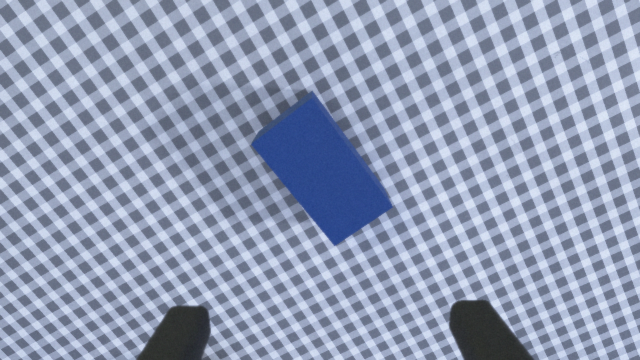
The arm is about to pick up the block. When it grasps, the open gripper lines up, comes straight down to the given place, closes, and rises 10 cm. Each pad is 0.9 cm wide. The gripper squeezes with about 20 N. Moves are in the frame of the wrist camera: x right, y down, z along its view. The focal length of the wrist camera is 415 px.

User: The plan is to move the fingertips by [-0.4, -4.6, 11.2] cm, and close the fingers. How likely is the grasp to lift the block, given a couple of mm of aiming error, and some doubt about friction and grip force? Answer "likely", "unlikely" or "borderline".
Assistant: likely
